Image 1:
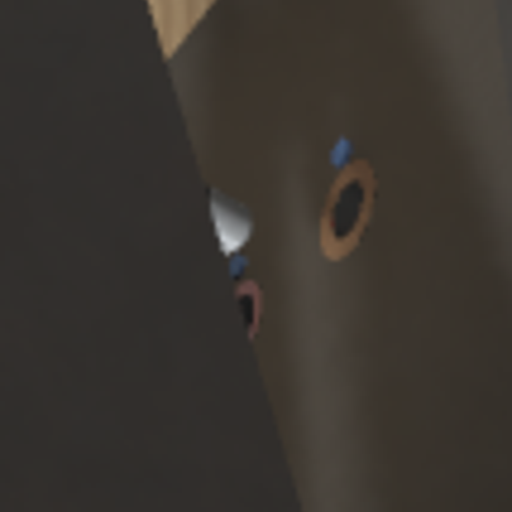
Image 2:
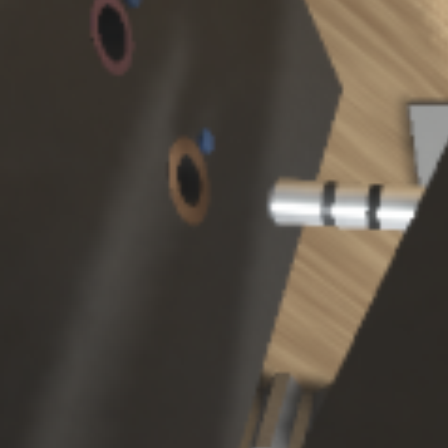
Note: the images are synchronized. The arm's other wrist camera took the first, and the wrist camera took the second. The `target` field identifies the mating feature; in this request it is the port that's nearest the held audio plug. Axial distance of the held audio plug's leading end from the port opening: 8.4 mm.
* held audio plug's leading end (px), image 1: (239, 232)
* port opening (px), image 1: (347, 209)
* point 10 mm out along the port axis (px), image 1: (221, 165)
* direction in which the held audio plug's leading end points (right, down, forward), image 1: [0.76, 0.45, 0.47]
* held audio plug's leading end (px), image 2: (272, 200)
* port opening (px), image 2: (188, 180)
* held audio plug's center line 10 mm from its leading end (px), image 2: (400, 208)
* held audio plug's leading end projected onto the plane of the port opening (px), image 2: (171, 214)
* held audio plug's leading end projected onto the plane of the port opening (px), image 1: (346, 268)

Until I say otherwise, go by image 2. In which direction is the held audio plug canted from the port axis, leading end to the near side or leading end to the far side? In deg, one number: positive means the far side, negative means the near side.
-8.1

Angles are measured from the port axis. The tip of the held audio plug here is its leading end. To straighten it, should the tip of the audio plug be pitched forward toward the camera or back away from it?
The tip should be pitched back away from the camera.

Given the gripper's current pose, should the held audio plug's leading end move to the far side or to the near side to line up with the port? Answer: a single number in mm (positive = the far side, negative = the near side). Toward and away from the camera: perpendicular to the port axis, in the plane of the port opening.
4

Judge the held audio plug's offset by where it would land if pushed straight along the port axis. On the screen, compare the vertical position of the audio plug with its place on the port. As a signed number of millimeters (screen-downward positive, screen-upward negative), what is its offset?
+2 mm

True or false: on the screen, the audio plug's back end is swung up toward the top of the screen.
False

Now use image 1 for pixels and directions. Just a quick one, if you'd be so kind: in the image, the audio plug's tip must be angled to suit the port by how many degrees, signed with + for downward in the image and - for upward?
-8.5°
